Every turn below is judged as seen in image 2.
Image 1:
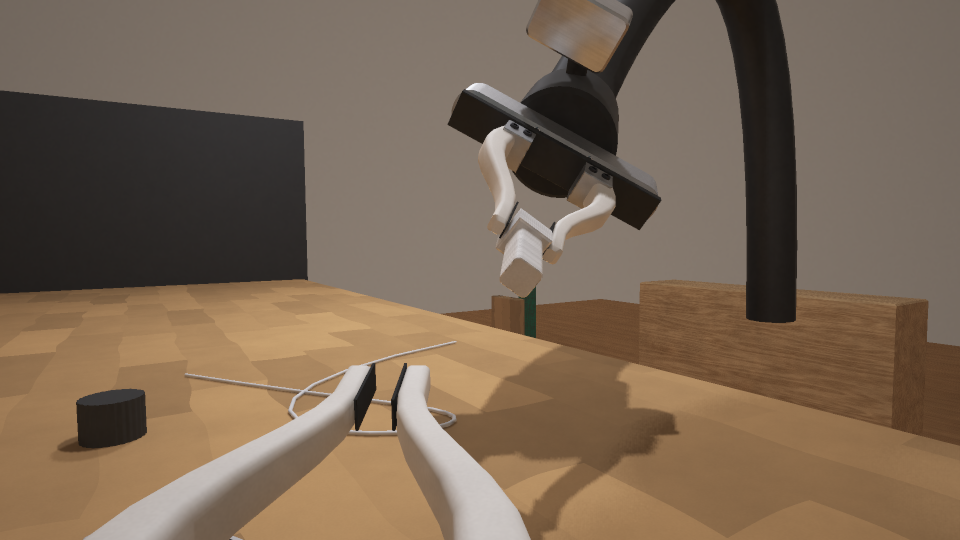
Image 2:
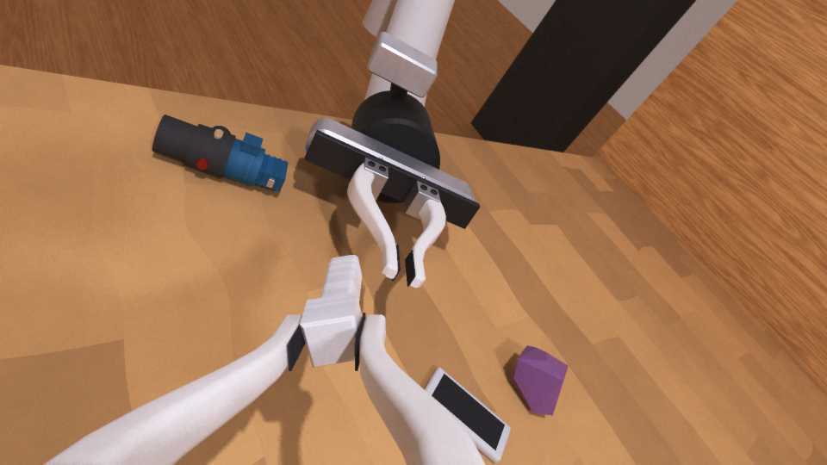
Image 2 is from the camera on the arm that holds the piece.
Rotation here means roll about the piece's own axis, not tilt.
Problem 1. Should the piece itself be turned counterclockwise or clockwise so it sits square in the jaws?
clockwise

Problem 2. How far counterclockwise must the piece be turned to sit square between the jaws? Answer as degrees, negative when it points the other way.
-9
